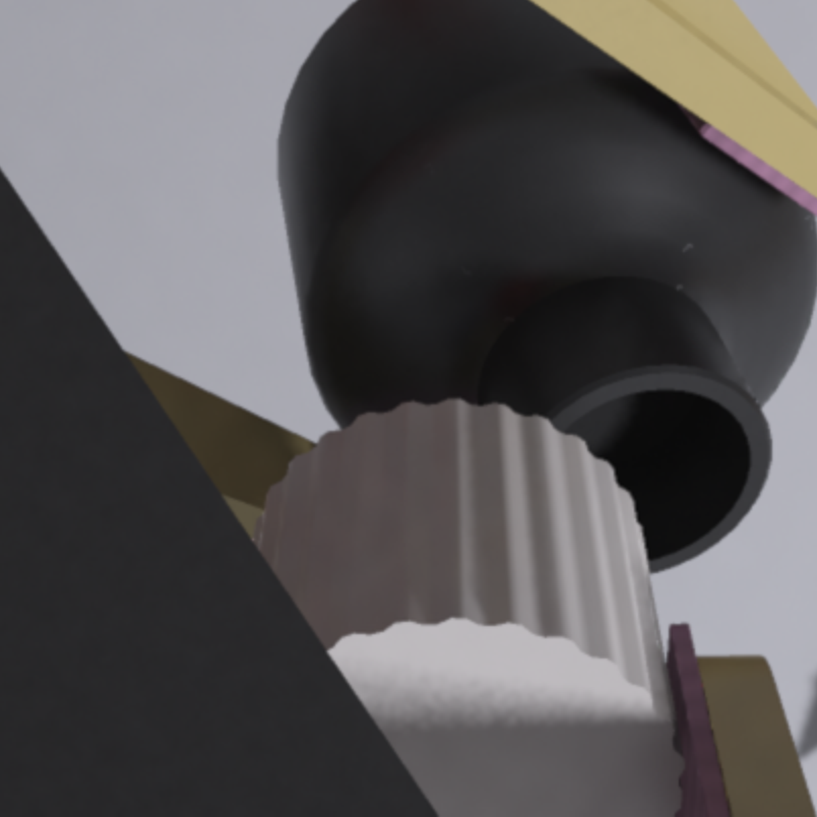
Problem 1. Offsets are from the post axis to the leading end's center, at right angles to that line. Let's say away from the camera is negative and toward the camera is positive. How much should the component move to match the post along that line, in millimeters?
-6.4 mm

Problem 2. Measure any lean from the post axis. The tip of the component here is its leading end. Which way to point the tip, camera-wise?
Toward the camera.

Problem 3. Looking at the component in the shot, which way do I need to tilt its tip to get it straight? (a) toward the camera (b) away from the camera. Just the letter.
a

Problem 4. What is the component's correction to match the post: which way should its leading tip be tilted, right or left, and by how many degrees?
Left, 8.2 degrees

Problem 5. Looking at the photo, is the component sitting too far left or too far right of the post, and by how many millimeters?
Too far left, 16.3 mm

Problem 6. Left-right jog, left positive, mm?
-16.3 mm

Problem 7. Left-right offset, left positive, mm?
16.3 mm
